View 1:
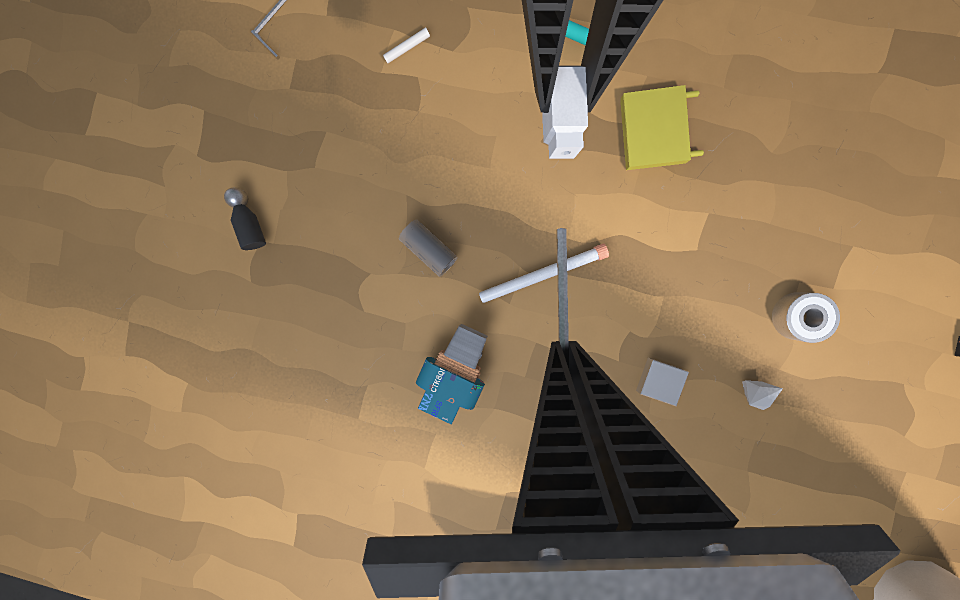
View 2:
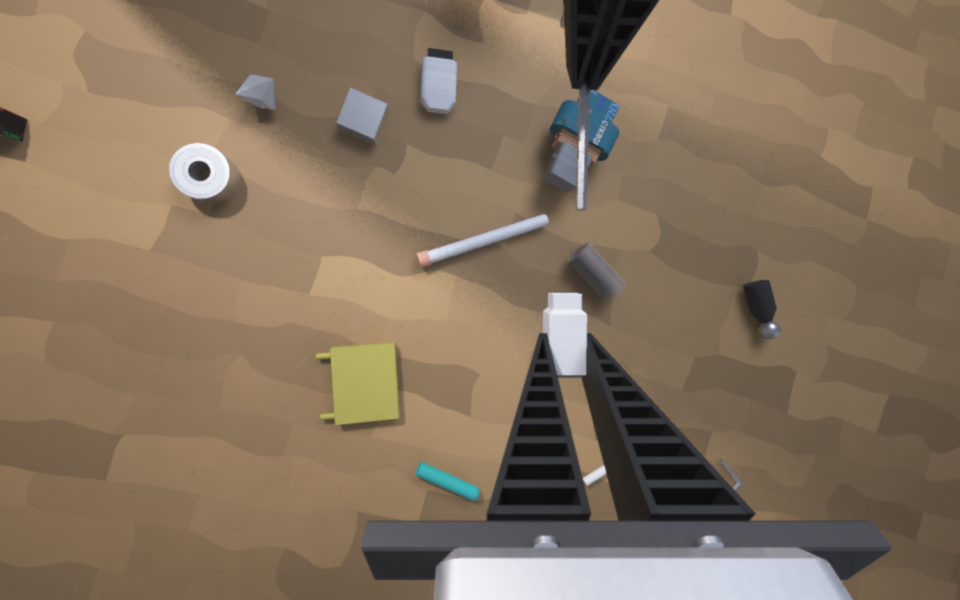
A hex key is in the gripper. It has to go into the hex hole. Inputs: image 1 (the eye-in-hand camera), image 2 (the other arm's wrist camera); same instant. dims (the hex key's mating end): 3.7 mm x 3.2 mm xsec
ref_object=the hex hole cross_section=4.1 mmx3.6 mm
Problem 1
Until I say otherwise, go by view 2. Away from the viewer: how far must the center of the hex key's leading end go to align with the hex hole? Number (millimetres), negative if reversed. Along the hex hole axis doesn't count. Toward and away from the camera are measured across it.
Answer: +3.4
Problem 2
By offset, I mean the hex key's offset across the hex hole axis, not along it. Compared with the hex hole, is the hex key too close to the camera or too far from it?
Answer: Too close
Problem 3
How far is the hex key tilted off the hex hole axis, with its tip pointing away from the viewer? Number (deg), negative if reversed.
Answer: -2
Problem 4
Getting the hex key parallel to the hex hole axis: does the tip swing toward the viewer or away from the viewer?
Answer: away
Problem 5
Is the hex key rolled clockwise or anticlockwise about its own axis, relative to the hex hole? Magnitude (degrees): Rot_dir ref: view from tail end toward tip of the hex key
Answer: Hard to tell from this view: somewhere between 16° clockwise and 21° anticlockwise. A closer look or another angle would help.
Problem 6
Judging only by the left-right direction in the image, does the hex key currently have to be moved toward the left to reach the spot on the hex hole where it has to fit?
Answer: Yes
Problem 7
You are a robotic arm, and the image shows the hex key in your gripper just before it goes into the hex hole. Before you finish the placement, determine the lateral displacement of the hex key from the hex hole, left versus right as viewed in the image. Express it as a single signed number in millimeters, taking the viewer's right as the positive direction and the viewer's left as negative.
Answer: +5.3 mm
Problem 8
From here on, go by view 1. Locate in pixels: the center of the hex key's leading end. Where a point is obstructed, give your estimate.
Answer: (561, 228)
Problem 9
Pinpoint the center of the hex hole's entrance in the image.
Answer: (565, 152)
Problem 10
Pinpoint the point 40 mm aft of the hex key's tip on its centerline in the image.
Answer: (563, 339)
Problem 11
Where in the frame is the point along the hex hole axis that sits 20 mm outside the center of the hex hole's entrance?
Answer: (568, 206)
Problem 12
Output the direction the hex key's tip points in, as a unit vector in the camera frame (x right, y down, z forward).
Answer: [-0.02, -1.00, -0.01]
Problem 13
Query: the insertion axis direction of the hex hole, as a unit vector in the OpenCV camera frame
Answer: [-0.04, -1.00, 0.01]
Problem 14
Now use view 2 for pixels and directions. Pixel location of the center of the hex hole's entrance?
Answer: (564, 293)
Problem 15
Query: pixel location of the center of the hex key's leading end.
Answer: (580, 209)
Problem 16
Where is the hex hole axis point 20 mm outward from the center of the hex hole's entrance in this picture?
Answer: (565, 238)
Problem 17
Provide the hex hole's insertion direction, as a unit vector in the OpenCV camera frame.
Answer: [0.00, 1.00, 0.07]
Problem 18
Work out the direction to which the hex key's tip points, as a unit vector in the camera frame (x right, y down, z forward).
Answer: [-0.02, 1.00, 0.04]
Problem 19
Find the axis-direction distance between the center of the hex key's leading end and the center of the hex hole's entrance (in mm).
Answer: 29.2 mm
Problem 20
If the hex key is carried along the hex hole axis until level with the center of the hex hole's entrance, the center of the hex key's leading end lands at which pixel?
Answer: (579, 294)
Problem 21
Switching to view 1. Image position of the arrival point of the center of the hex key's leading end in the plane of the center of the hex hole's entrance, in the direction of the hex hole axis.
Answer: (557, 148)
